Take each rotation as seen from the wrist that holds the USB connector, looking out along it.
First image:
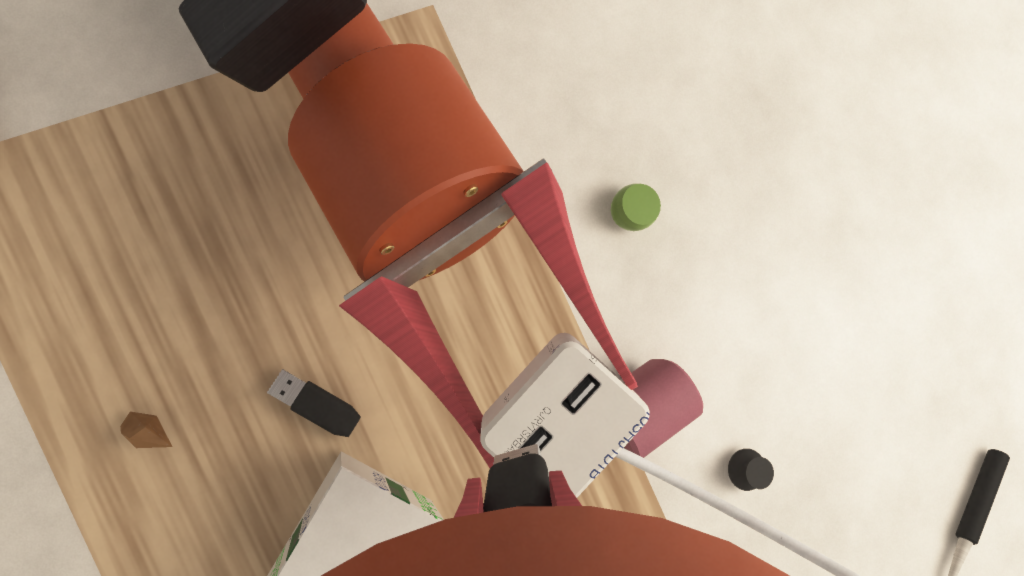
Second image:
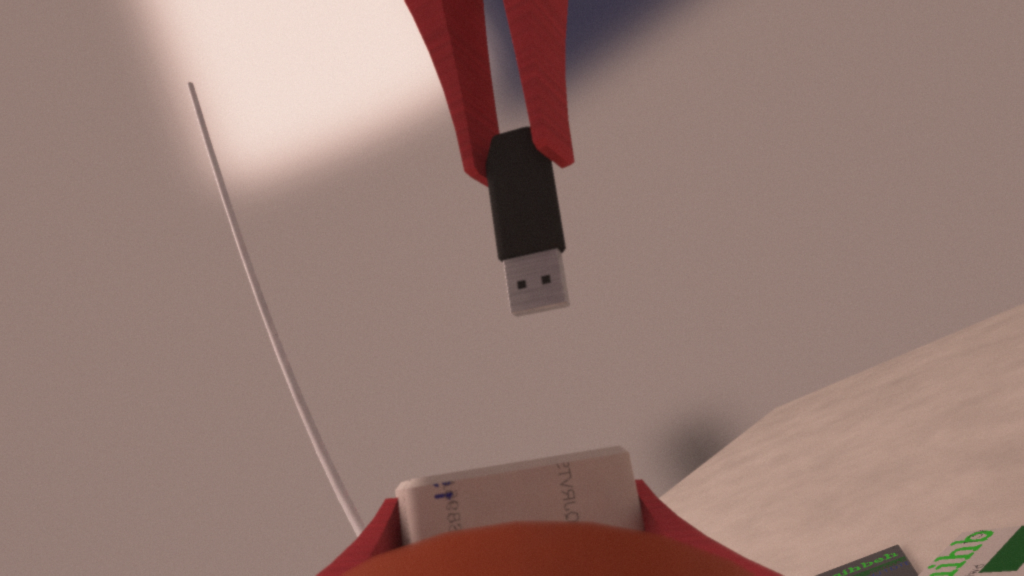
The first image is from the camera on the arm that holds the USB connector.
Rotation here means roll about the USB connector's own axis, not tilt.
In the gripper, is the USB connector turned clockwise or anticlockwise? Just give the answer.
anticlockwise

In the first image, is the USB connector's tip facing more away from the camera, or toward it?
away

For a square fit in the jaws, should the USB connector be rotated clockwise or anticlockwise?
clockwise
